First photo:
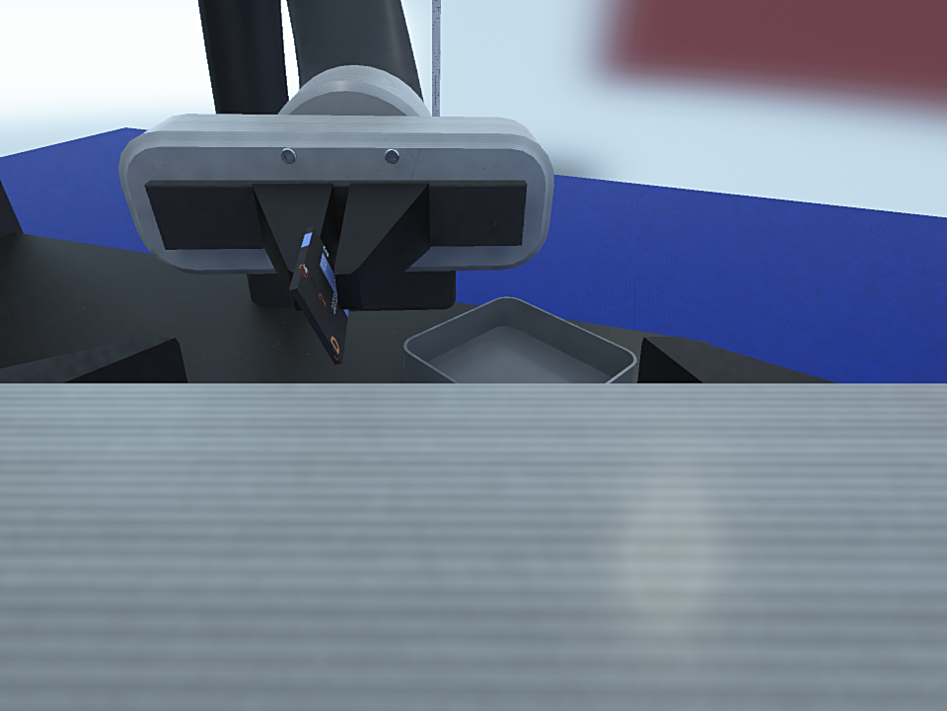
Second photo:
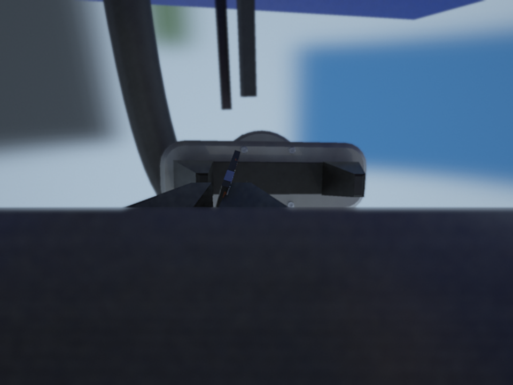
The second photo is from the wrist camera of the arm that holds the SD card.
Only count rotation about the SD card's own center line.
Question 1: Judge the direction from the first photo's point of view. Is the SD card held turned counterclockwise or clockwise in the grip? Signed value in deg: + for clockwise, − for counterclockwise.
-18
